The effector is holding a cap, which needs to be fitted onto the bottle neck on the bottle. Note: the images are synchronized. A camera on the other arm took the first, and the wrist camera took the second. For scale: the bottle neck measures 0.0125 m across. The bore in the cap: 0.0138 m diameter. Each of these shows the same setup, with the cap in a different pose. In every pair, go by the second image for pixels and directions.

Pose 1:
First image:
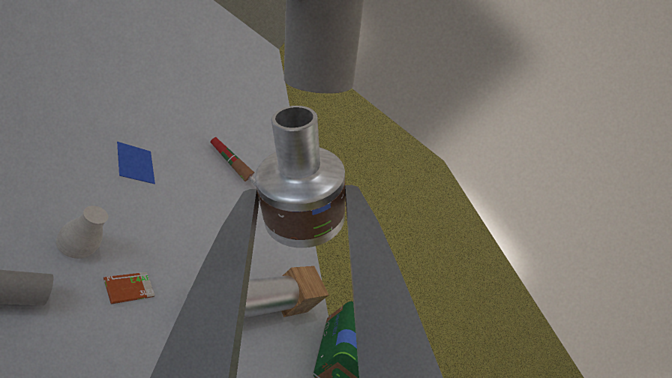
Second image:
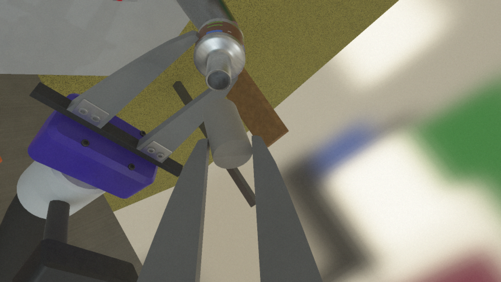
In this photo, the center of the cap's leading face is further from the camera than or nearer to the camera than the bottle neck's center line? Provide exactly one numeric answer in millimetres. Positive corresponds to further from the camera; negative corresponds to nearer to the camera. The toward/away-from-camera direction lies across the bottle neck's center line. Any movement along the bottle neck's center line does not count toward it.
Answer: +8.9
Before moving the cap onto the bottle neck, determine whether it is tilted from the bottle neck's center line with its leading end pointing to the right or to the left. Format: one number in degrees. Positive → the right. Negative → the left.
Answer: -13
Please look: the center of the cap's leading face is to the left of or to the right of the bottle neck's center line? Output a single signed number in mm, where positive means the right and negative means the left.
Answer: +1.6
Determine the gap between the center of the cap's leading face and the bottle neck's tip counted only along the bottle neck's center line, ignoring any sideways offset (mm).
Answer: 12.7

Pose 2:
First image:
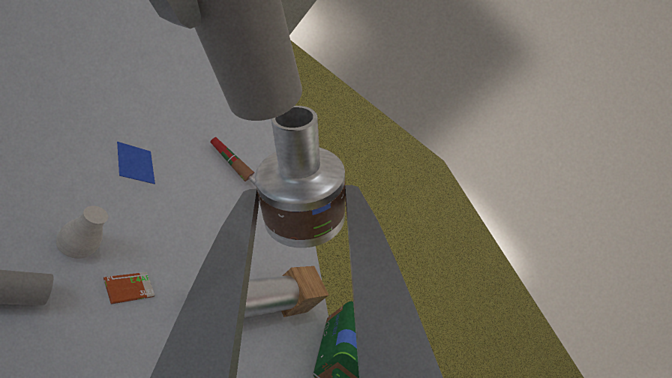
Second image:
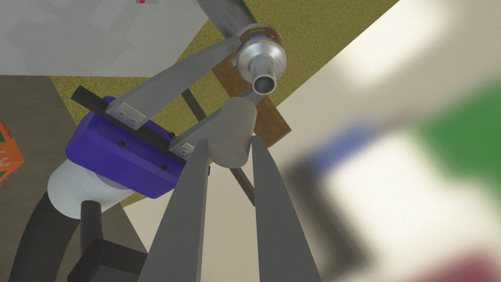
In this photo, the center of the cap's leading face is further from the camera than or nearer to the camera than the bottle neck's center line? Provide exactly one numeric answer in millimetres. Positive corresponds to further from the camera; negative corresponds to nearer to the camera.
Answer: +3.8
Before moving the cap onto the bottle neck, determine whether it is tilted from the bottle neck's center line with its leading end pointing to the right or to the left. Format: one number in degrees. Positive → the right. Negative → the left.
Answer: +11
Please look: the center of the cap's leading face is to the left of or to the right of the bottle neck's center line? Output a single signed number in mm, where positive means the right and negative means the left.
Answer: -12.7
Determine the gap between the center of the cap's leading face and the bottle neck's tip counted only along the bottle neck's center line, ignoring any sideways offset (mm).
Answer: 13.4

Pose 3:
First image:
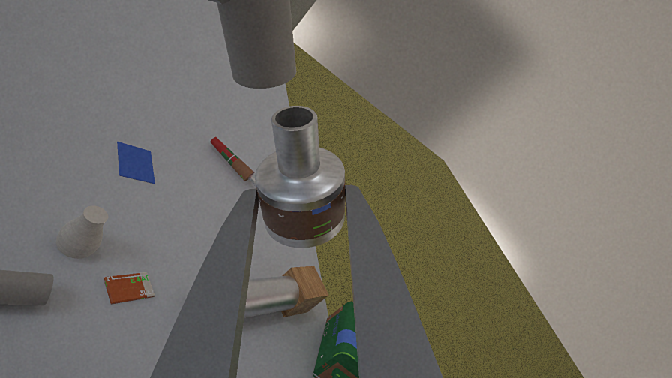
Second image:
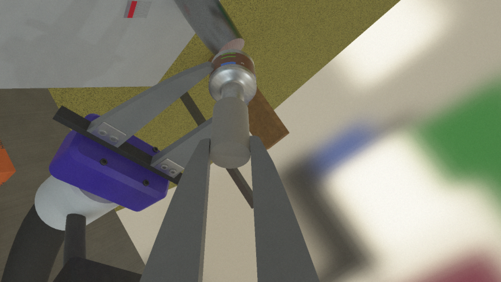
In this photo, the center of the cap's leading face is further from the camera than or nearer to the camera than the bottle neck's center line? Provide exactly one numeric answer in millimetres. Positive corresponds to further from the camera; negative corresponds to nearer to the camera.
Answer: -8.7
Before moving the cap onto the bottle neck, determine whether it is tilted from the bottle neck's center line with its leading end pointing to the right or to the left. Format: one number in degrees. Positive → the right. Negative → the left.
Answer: 0
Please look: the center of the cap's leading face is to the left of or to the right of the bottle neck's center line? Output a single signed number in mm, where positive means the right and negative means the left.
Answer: -1.0
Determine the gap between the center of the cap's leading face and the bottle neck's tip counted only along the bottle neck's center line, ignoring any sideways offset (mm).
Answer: 10.2
